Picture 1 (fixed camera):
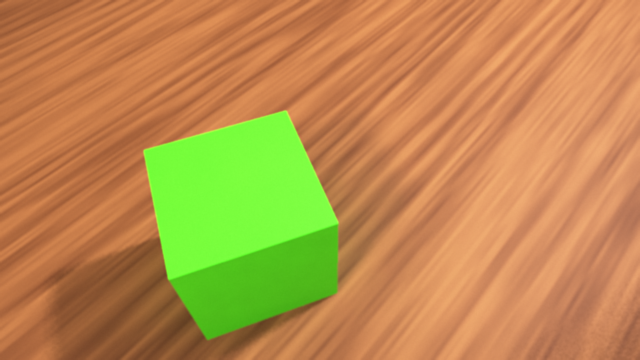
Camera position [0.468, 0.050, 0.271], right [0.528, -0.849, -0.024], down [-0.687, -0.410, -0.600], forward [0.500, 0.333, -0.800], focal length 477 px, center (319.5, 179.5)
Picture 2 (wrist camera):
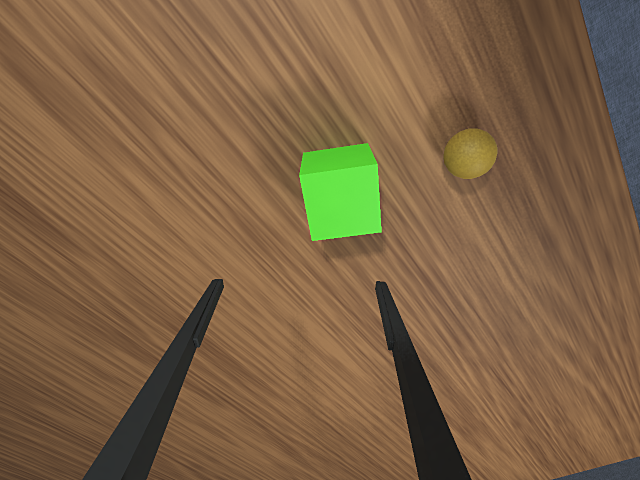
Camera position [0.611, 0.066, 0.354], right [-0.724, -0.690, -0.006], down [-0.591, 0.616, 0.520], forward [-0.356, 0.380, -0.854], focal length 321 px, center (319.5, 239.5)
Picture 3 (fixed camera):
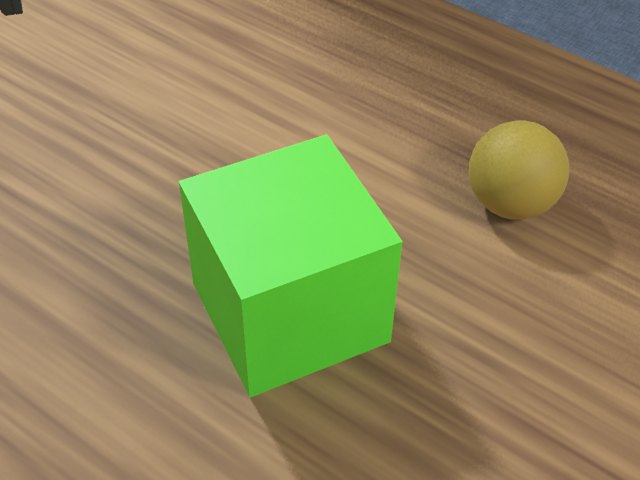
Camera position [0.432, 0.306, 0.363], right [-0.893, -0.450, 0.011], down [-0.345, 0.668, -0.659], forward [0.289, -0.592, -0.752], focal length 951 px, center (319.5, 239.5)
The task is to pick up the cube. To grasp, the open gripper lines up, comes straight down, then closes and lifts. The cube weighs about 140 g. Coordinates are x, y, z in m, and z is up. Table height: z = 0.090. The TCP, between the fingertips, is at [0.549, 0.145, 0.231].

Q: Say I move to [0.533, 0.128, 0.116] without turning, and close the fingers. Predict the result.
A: It's held firmly, and lifts cleanly.

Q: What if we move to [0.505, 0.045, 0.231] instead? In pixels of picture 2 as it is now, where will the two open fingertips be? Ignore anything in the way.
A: [449, 205] and [625, 207]

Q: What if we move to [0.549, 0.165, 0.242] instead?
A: [194, 319] and [347, 321]
